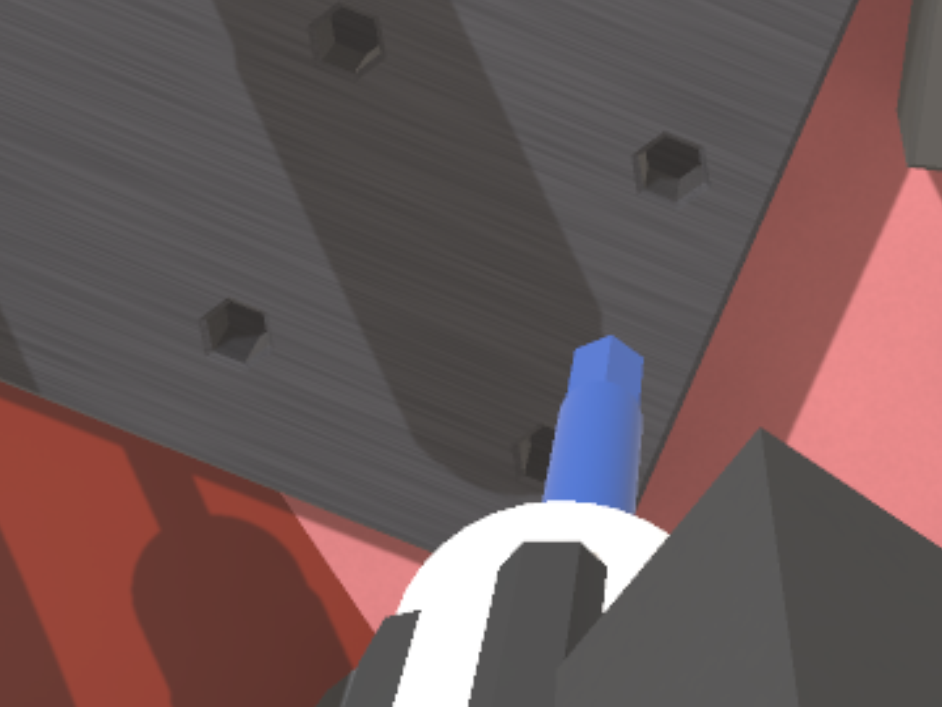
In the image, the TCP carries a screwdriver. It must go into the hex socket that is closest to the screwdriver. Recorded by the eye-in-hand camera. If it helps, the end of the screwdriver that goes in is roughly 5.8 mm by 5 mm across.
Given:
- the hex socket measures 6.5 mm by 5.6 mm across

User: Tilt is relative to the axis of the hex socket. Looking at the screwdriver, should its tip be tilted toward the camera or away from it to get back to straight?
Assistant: toward
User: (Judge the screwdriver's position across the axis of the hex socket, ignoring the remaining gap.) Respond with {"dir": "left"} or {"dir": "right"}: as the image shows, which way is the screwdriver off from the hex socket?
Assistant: {"dir": "left"}
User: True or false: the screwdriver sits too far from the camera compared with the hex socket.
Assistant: True
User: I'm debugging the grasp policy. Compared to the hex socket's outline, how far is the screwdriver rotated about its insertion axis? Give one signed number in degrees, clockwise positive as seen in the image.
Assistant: 15°
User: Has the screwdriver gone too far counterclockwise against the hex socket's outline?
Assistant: No
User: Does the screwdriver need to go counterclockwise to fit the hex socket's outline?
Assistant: Yes
